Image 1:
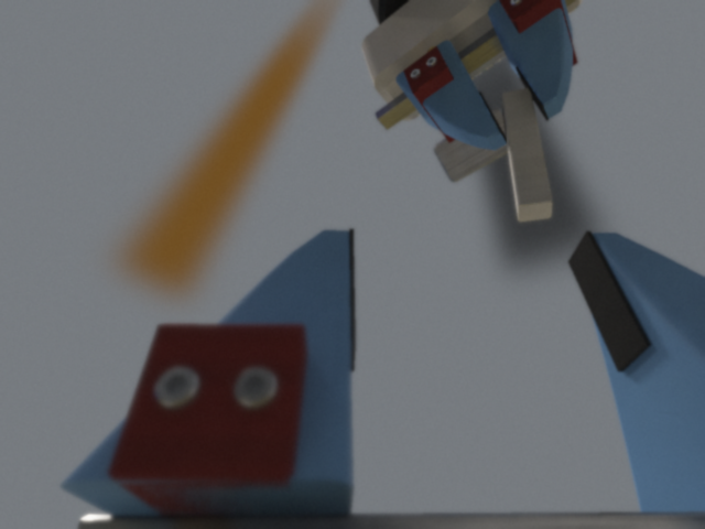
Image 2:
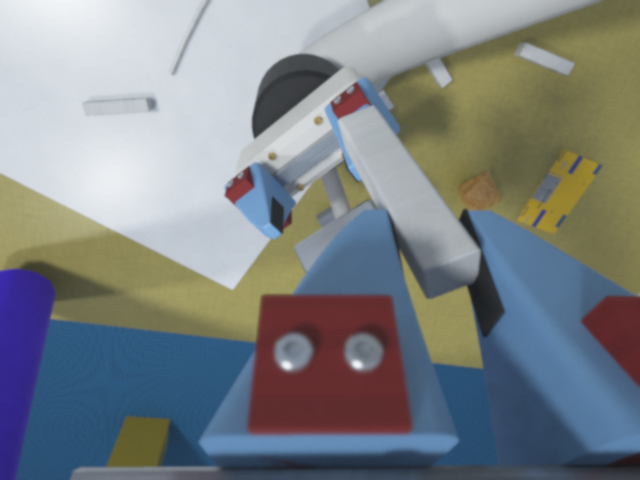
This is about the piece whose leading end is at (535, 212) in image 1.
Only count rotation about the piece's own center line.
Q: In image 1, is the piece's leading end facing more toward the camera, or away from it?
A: toward
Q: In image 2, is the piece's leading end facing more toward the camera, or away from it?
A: away
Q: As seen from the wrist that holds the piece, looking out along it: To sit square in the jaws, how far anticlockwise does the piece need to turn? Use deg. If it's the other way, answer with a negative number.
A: -16.9
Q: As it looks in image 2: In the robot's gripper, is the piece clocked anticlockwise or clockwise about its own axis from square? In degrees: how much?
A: anticlockwise, 16.9°
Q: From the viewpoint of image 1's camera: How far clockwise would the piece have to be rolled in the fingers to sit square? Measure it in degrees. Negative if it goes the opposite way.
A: -16.9
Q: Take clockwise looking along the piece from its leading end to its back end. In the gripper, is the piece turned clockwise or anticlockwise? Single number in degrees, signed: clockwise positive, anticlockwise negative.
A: 16.9
